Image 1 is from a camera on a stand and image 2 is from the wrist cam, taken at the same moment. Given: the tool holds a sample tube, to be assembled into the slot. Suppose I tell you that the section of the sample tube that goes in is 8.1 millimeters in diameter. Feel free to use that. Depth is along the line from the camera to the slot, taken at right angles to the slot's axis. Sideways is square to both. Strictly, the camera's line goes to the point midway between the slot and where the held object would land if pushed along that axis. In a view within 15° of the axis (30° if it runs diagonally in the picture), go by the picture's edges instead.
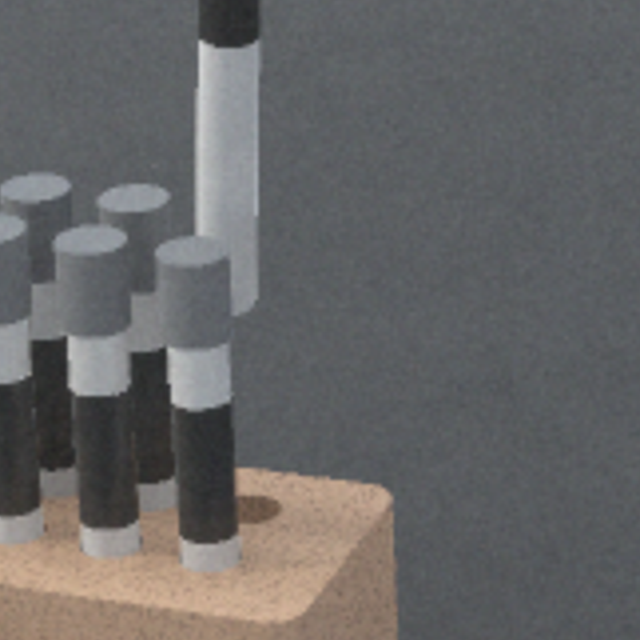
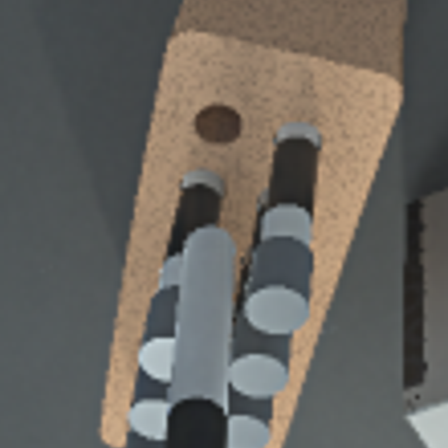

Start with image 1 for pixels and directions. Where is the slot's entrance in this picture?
(250, 509)
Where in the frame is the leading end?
(226, 303)
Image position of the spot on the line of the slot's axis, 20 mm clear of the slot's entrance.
(243, 377)
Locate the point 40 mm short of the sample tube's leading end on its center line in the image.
(229, 34)
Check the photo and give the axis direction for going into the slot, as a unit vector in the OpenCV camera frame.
[0.04, 0.93, 0.37]
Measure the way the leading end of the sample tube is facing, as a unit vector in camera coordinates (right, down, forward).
[-0.02, 0.89, 0.45]
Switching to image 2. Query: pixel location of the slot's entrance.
(218, 124)
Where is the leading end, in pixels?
(210, 245)
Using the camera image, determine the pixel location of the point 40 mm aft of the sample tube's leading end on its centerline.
(197, 420)
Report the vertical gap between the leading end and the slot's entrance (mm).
32.3 mm
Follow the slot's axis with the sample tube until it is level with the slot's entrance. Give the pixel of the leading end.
(233, 131)
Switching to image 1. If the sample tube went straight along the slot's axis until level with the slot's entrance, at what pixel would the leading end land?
(238, 518)
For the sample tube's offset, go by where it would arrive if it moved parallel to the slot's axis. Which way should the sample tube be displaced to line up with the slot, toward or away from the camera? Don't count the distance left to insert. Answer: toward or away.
away
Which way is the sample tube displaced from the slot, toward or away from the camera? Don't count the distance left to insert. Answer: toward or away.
toward
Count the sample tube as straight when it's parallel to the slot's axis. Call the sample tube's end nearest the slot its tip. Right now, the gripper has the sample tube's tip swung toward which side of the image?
Left
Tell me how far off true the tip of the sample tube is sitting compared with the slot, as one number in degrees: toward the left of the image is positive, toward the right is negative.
3°
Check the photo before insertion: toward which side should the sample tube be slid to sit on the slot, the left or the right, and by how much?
The right, 1.7 mm
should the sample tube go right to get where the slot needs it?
yes
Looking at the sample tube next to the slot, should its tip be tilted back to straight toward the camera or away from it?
Its tip should be tilted back toward the camera.
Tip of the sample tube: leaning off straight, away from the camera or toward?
Away
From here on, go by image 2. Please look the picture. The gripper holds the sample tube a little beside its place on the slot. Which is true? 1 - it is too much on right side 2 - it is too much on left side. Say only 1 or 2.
1
